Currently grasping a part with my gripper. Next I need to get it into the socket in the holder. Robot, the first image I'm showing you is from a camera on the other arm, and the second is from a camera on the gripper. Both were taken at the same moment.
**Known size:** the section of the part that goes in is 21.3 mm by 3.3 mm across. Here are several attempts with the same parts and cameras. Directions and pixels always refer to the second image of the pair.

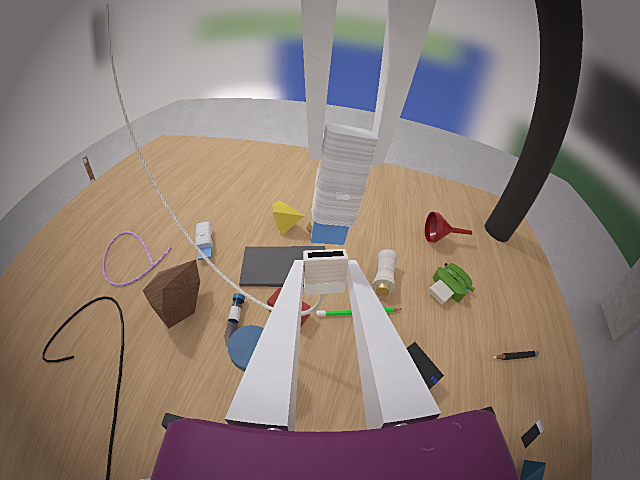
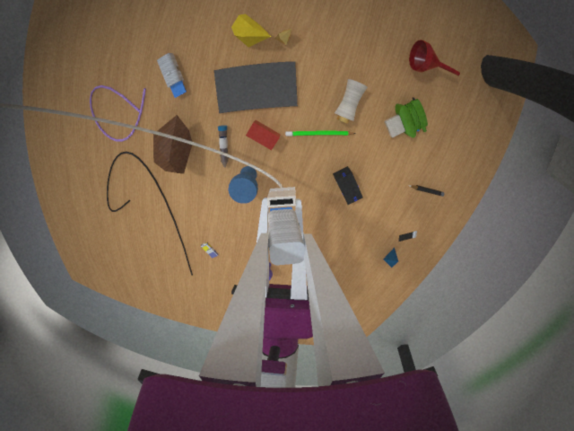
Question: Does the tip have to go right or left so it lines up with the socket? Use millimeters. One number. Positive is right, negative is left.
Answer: -0.7
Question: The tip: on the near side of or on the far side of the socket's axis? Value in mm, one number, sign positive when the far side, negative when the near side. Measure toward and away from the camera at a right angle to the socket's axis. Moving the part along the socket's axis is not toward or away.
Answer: 2.9
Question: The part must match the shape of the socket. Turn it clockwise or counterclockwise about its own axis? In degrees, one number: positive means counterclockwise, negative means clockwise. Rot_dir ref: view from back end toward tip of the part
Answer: 2
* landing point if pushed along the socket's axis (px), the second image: (281, 204)

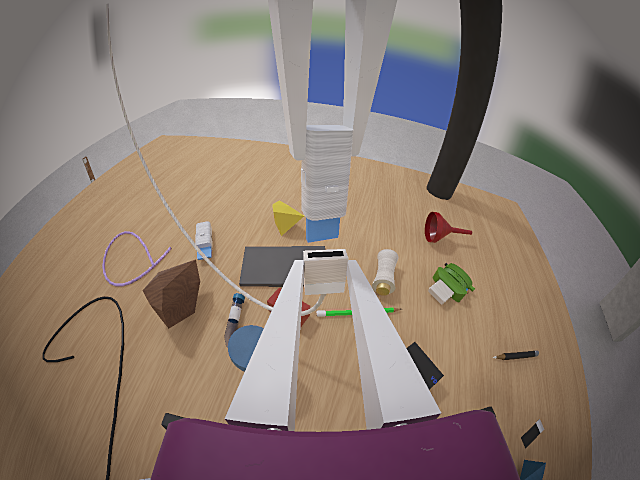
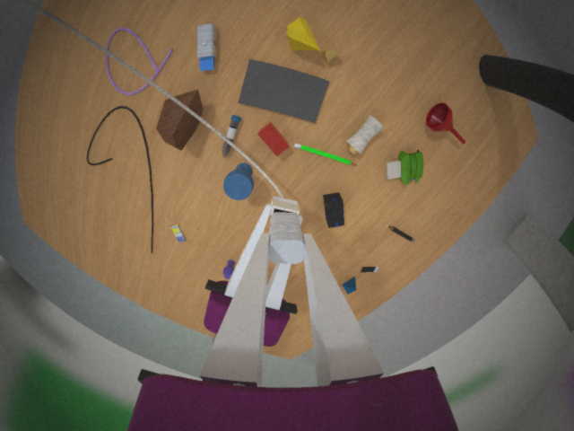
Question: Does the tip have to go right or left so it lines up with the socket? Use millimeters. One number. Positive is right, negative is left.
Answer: 1.2
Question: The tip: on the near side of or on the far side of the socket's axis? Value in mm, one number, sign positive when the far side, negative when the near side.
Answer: -3.7
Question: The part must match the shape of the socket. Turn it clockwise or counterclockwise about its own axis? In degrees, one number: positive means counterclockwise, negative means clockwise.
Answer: -12
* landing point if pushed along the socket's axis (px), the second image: (283, 210)

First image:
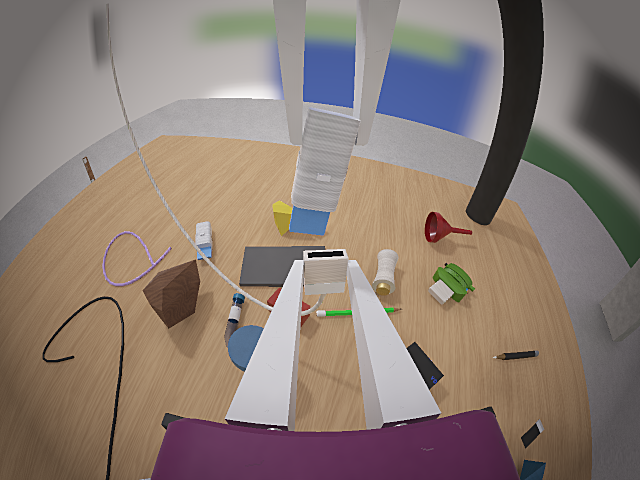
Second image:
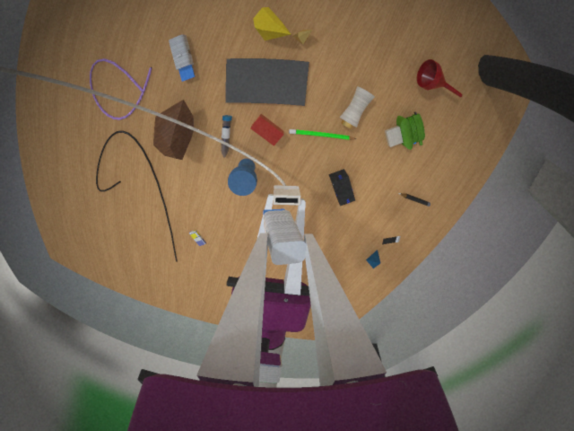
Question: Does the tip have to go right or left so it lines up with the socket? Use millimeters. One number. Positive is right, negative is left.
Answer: 13.1
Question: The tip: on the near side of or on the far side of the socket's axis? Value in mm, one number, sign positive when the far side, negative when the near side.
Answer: 2.9
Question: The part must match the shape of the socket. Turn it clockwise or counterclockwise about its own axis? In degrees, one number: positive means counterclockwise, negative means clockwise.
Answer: 0
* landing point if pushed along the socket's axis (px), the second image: (274, 202)
